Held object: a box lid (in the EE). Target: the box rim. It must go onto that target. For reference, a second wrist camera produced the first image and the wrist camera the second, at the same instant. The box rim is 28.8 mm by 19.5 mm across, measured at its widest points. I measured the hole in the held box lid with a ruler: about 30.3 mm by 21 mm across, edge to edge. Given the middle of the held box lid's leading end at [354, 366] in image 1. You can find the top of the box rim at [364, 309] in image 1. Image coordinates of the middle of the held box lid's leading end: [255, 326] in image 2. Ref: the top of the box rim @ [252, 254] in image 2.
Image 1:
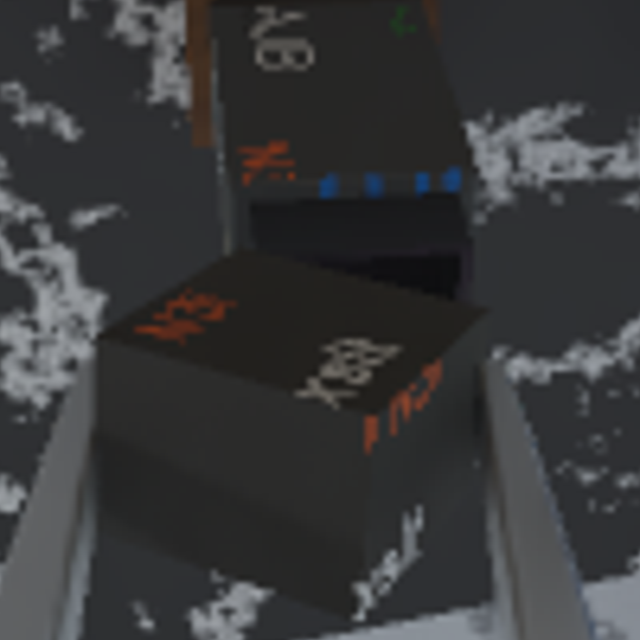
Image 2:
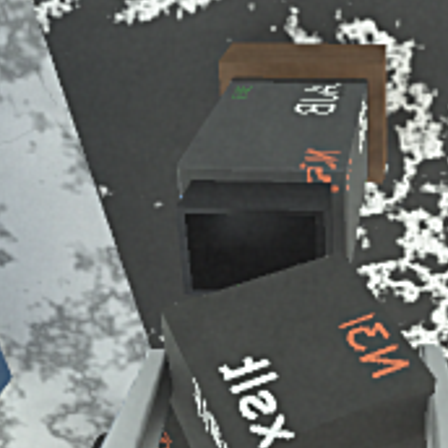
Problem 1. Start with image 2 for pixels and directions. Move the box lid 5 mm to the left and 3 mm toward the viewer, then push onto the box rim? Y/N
No. Swing the box lid's tail end 36 degrees to the left and 3 degrees toward the viewer, pivoting on its leading end. Then make that move, and push it straight on.
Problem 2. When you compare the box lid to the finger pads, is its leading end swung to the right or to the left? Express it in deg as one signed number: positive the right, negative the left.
-27
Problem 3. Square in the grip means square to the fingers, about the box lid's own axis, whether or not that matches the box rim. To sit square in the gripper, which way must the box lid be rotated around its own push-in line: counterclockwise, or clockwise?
It must be rotated counterclockwise, by 4 degrees.
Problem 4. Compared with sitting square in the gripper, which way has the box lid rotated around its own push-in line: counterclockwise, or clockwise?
It has rotated clockwise, by 4 degrees.
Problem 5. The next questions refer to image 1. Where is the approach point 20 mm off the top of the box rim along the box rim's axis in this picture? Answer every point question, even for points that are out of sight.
[384, 407]
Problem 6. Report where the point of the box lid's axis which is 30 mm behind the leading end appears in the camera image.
[234, 468]
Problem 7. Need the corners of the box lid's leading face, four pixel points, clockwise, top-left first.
[240, 246], [491, 308], [471, 490], [231, 418]
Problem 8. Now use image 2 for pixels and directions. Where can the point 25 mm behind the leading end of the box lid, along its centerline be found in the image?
[316, 431]
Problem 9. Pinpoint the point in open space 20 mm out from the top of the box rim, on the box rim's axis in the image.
[231, 309]
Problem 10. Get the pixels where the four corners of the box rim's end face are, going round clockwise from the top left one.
[175, 207], [324, 211], [327, 299], [184, 294]
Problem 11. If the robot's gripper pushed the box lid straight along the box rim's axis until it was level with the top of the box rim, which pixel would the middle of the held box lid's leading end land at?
[271, 276]
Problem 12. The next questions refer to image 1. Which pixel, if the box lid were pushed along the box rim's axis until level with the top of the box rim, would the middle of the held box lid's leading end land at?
[338, 282]
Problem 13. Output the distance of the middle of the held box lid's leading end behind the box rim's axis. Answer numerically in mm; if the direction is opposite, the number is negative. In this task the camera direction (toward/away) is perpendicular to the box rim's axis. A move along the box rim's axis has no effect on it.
-5
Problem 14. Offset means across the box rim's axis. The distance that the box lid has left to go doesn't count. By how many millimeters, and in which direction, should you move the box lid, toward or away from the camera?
5 mm away from the camera
